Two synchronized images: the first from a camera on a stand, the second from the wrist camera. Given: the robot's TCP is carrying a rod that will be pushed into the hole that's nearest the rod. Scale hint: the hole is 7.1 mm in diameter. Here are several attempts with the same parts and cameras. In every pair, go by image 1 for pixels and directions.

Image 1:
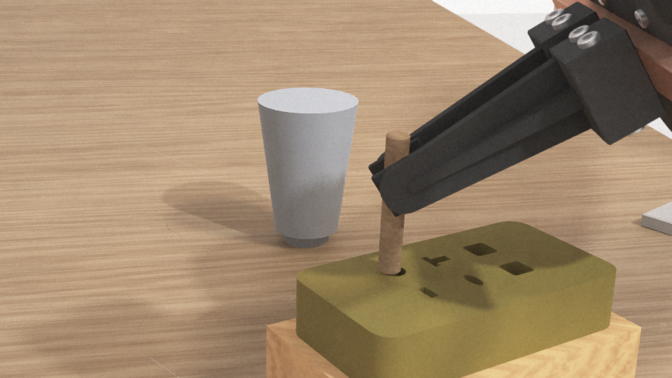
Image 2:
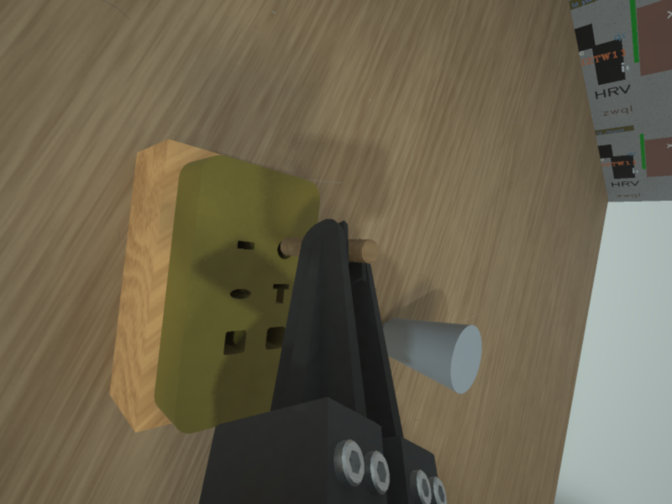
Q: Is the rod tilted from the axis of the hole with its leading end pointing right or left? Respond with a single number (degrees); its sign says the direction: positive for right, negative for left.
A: -1

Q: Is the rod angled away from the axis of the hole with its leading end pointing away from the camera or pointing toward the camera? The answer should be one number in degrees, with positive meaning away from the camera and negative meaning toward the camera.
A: 4

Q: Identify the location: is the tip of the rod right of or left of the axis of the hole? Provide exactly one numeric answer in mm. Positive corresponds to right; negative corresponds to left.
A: -1

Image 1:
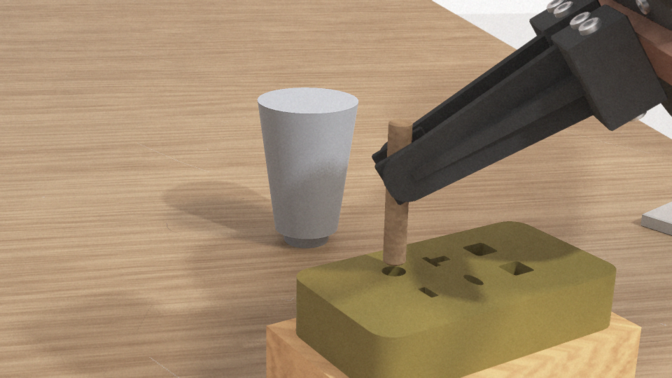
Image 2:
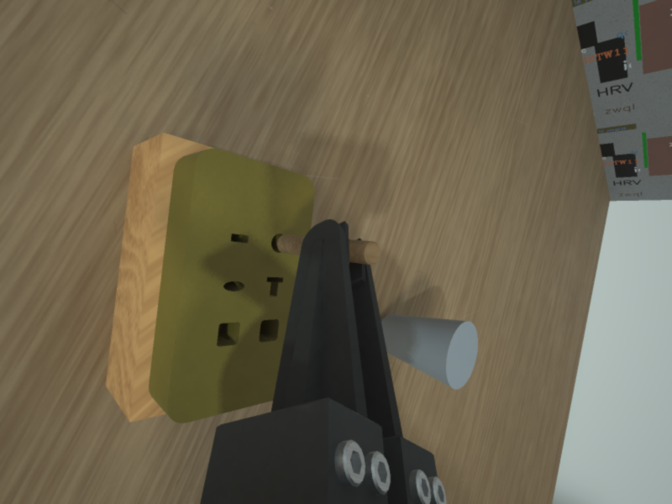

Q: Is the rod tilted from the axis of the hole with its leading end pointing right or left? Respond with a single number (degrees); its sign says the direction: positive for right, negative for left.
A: 0

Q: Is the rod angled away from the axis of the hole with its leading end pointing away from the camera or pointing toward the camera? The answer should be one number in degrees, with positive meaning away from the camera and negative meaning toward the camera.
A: 0

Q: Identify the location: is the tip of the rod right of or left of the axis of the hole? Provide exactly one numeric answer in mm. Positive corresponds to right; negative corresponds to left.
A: 0

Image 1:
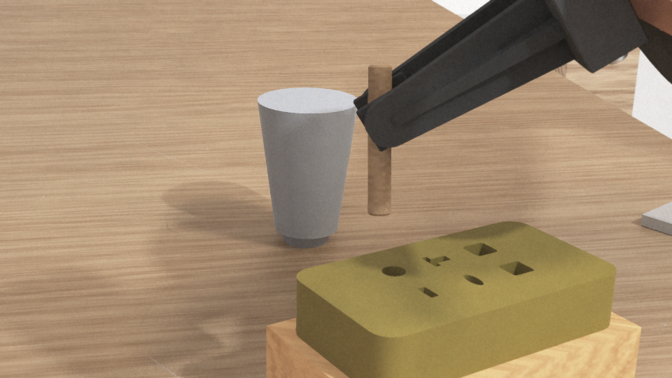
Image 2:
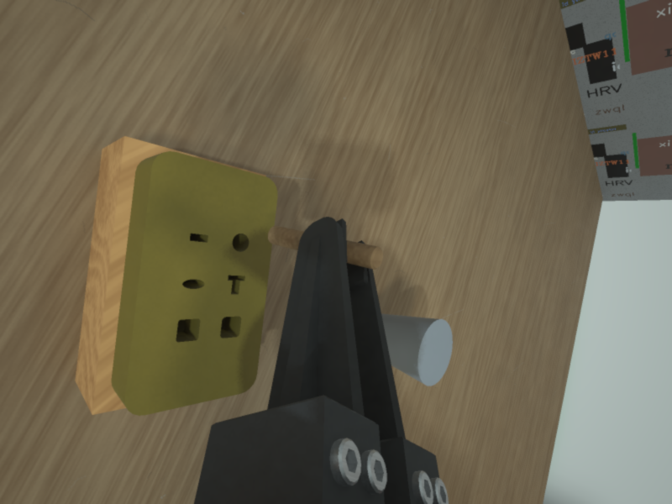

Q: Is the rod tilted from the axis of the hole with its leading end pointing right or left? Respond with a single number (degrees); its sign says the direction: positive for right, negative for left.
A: 2

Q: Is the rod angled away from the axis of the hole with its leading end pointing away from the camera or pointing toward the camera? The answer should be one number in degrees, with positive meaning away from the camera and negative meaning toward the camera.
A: -12

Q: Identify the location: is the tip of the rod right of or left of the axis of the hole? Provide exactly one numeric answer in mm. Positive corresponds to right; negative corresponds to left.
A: -5
